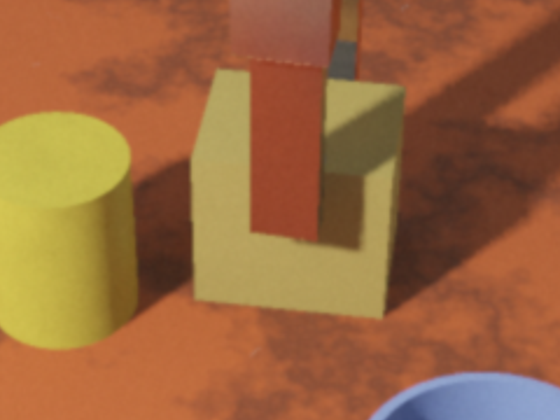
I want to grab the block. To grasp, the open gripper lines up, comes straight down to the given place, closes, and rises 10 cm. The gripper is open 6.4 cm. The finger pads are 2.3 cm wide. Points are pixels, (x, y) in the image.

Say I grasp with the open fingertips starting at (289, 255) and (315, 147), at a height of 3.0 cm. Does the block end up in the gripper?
Yes
